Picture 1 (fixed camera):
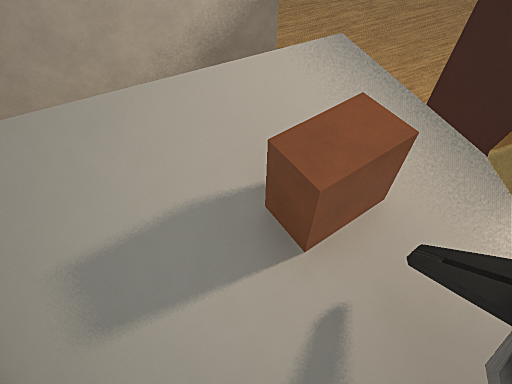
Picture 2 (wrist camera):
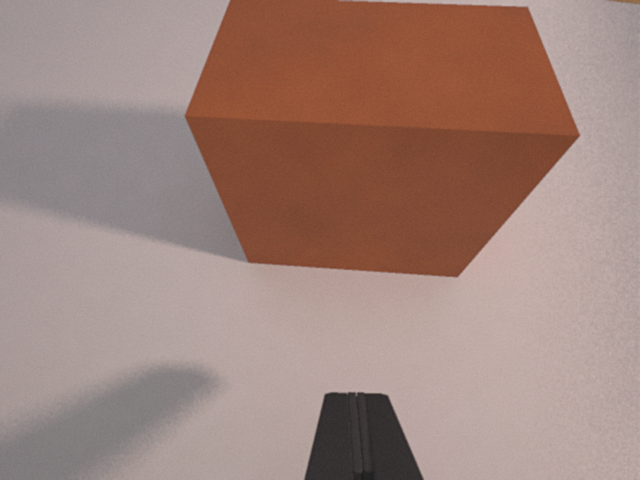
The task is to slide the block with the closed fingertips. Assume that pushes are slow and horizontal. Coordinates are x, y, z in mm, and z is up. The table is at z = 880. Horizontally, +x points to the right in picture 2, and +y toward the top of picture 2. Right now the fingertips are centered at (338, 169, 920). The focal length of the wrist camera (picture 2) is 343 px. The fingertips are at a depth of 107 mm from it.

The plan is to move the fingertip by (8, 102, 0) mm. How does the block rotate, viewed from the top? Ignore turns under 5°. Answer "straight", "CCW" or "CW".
straight

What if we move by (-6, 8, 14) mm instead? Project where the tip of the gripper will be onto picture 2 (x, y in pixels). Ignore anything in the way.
(338, 366)
